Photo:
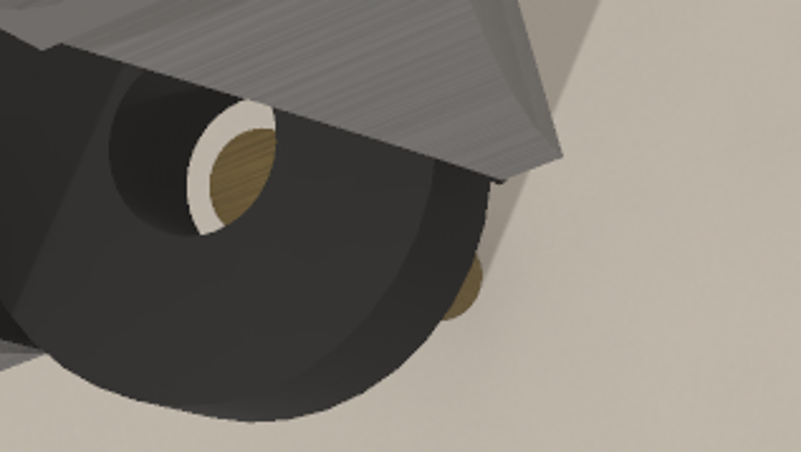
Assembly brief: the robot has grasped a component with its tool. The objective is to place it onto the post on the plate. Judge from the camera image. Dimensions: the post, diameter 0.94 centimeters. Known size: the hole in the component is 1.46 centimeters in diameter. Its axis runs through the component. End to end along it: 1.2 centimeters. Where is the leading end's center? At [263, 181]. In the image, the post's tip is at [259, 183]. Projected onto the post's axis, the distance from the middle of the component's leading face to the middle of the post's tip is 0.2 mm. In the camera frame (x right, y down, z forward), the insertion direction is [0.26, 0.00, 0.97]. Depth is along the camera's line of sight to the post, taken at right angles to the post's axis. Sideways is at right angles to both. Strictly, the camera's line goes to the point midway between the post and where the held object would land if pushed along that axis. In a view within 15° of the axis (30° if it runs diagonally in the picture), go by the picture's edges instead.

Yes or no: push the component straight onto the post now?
Yes. It's lined up and straight, so guide it straight on.
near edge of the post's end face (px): [303, 206]
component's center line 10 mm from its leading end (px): [206, 151]
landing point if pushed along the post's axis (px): [265, 181]
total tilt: 0°
